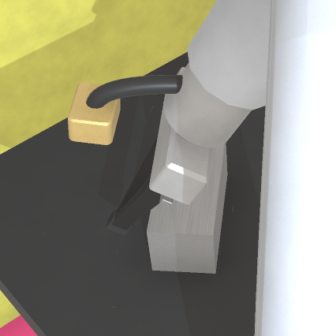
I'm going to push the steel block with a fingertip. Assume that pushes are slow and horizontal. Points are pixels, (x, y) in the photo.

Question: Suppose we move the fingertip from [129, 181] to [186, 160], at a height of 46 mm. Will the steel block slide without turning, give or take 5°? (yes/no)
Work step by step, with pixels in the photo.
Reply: In the photo, it goes mostly right.
The center of mass is at [189, 201]. Projected to the push's height, it's at [188, 187].
The push's line passes above the center of mass.
Pushing right, above the center of mass, turns it clockwise.
Answer: no
